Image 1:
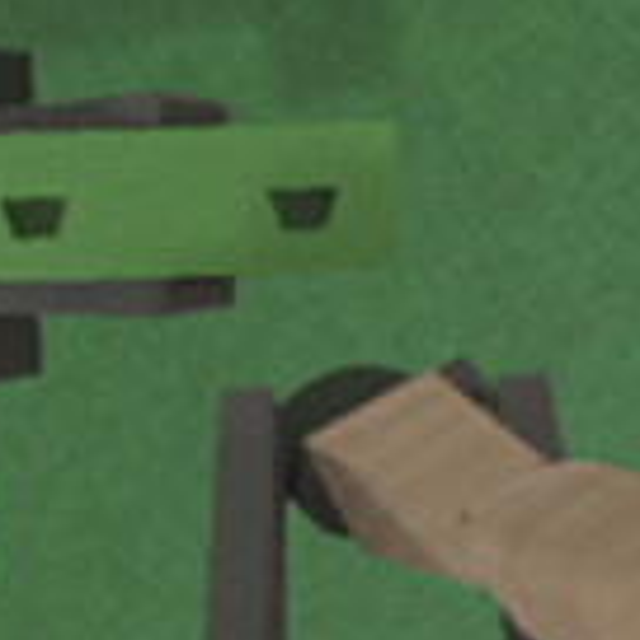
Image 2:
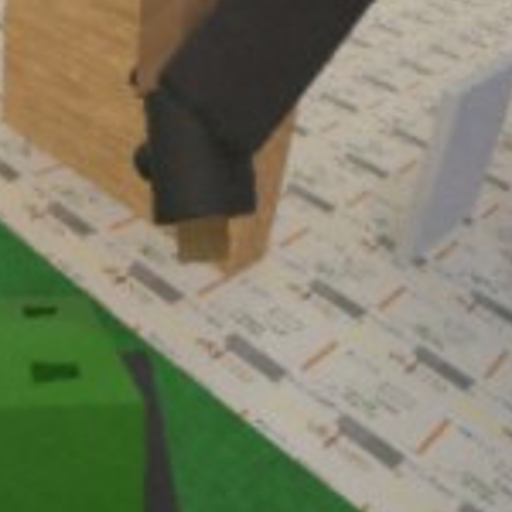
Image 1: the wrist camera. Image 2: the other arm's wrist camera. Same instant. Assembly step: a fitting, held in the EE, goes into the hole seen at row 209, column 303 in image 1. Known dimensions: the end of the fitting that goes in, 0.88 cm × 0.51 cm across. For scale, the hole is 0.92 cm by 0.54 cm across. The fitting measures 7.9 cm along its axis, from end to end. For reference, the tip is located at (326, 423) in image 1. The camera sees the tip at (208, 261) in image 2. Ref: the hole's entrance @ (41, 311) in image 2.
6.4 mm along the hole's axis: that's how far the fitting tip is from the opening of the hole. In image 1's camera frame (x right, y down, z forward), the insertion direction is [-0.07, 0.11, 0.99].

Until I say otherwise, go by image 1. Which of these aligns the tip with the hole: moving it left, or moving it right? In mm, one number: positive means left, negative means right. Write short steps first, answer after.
Tip at (326, 423), hole at (303, 209)
Gap along the axis ≈ 6.4 mm
Pushed straight in, it lands at (322, 414)
Its miss has a component of 18.7 px right
Scale that way ≈ 7.98 px/mm
Offset = 18.7 / 7.98 = 2.3 mm
Answer: +2.3

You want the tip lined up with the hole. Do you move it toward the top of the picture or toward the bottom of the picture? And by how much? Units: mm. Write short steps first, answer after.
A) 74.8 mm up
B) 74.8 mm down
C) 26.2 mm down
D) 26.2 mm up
Tip at (326, 423), hole at (303, 209)
Gap along the axis ≈ 6.4 mm
Pushed straight in, it lands at (322, 414)
Its miss has a component of 206.2 px toward the bottom of the picture
Scale that way ≈ 7.87 px/mm
Offset = 206.2 / 7.87 = 26.2 mm
Answer: D

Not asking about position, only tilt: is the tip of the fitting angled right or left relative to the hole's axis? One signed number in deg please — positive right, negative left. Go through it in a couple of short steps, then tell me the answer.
Tip at (326, 423)
50 mm back along its center line: (485, 508)
If it were straight, that would be at (378, 536)
The difference has a component of 108.7 px right
At about 12.93 px/mm, that's 108.7 / 12.93 = 8.4 mm
Its back end leans asin(8.4 / 50) = 10° that way, so its tip points left
Answer: -10

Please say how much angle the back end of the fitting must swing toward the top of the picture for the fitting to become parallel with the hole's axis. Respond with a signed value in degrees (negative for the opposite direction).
-2

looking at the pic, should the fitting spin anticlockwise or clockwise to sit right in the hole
clockwise

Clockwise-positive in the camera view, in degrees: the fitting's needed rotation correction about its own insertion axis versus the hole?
24°
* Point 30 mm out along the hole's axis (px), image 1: (321, 203)
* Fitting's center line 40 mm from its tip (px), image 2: (184, 16)
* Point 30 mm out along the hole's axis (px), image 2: (36, 113)
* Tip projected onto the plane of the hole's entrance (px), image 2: (208, 301)

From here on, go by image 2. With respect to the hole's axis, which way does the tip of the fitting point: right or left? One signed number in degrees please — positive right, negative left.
+3

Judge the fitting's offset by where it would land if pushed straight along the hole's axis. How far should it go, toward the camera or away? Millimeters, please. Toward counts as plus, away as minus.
+5.1 mm
